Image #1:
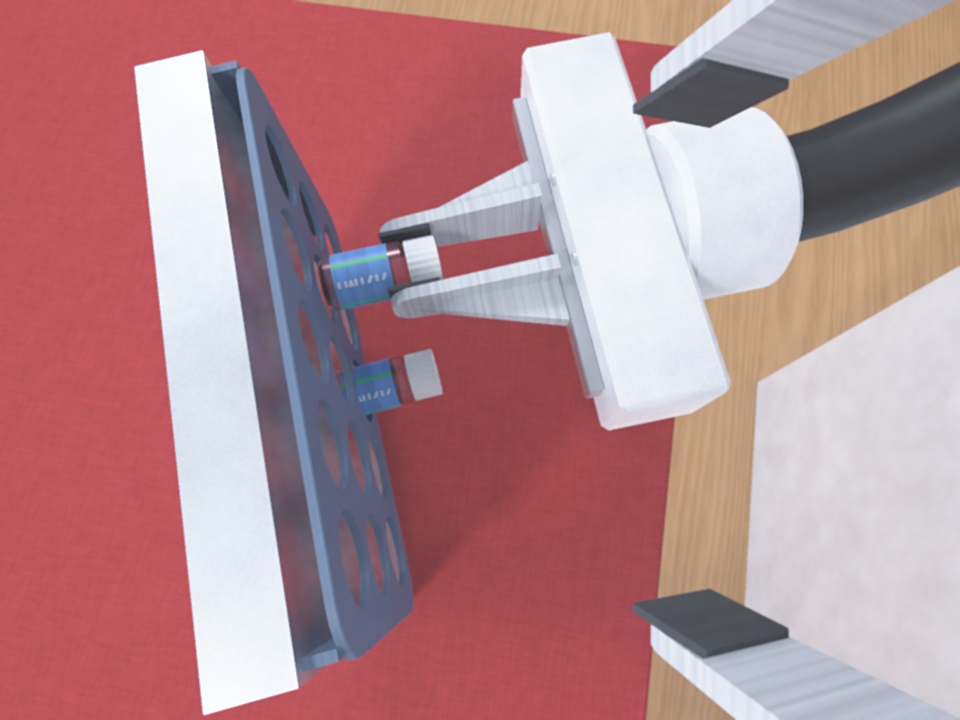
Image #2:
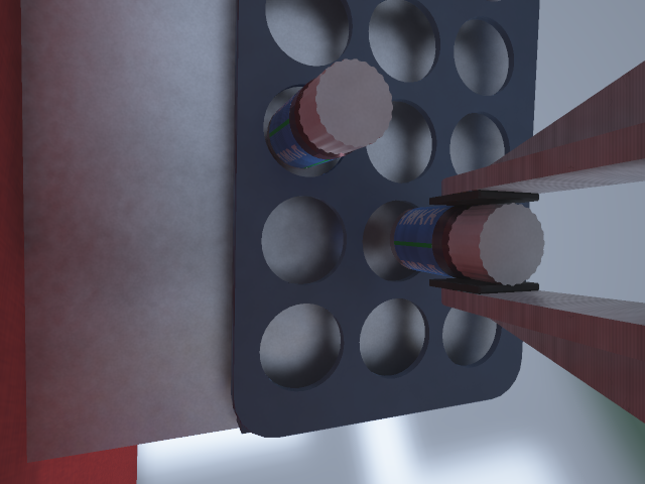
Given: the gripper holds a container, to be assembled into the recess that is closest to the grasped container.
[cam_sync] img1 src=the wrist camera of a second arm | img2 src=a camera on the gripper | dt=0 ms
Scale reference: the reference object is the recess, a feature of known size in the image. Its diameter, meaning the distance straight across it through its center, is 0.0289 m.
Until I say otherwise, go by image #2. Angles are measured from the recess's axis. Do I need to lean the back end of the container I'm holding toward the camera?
No.
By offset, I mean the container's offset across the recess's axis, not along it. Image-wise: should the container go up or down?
Down
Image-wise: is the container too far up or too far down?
Too far up
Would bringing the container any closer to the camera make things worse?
No
